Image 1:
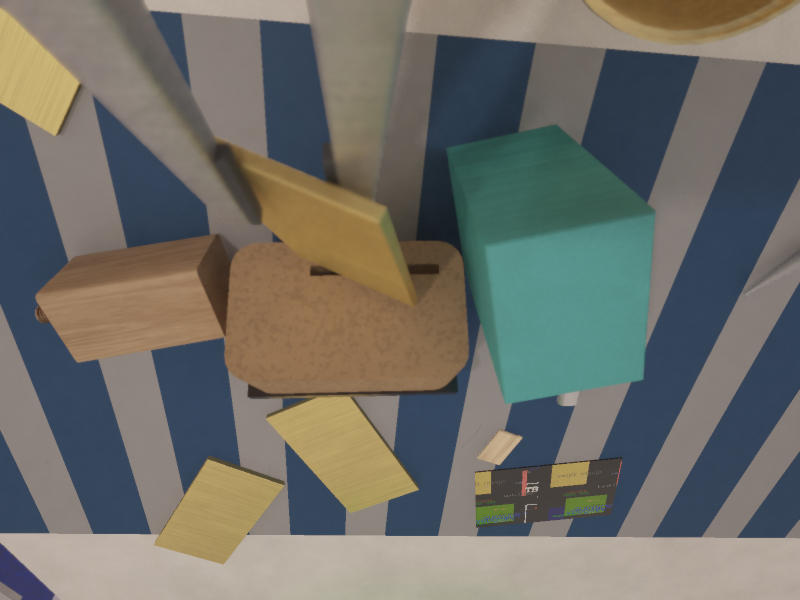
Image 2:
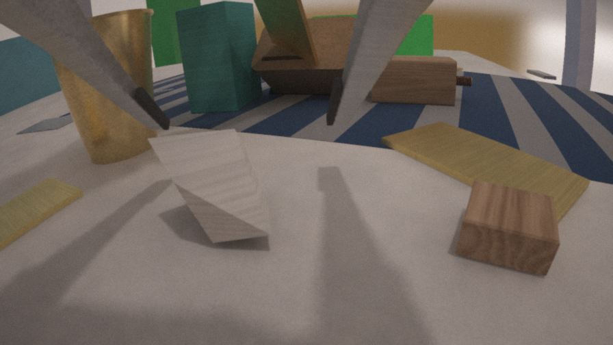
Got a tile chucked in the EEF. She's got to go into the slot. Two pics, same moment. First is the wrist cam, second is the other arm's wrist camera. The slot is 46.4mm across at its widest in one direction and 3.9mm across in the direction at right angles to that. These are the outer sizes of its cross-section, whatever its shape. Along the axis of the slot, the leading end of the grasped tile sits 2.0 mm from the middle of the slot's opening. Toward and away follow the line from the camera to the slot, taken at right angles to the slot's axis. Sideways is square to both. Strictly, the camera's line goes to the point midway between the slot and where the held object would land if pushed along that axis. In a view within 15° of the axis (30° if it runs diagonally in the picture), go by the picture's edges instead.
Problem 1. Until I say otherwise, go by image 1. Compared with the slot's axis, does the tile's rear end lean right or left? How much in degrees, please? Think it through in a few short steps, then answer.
Leading end at [357, 277]
50 mm back along its center line: [323, 235]
If it were straight, that would be at [349, 216]
The difference has a component of 26.9 px left
At about 3.86 px/mm, that's 26.9 / 3.86 = 7.0 mm
Its rear end leans asin(7.0 / 50) = 8° that way, so its leading end points right
=> 8° left
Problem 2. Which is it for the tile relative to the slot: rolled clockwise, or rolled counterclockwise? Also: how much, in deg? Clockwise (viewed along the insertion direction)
27° clockwise
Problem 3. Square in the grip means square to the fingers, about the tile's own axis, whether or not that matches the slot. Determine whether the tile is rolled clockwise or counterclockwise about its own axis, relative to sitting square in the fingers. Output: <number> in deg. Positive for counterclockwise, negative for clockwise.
-26
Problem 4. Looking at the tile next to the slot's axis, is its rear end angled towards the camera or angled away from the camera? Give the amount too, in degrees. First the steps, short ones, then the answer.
Leading end at [357, 277]
50 mm back along its center line: [323, 235]
If it were straight, that would be at [349, 216]
The difference has a component of 16.1 px towards the camera
At about 3.53 px/mm, that's 16.1 / 3.53 = 4.6 mm
Its rear end leans asin(4.6 / 50) = 5° that way, so its leading end points away from the camera
=> 5° towards
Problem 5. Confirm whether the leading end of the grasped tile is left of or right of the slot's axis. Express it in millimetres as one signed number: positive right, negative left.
-6.4
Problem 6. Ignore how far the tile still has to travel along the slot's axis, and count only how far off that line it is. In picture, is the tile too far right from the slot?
No
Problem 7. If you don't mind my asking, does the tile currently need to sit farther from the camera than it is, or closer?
farther
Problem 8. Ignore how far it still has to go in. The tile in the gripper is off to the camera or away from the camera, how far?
To the camera, 3.0 mm.
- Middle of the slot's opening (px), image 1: [374, 269]
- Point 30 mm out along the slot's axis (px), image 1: [373, 236]
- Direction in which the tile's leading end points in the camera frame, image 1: [0.09, 0.18, 0.98]
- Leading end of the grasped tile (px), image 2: [294, 52]
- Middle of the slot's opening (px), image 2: [287, 57]
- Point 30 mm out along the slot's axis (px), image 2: [270, 34]
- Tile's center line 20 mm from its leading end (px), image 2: [288, 34]
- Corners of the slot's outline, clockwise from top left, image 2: [262, 57], [316, 54], [315, 58], [261, 61]
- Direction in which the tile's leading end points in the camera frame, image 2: [0.20, 0.34, 0.92]
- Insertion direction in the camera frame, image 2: [0.35, 0.26, 0.90]
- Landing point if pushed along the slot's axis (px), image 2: [295, 53]
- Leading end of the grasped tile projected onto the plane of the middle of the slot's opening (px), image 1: [357, 279]
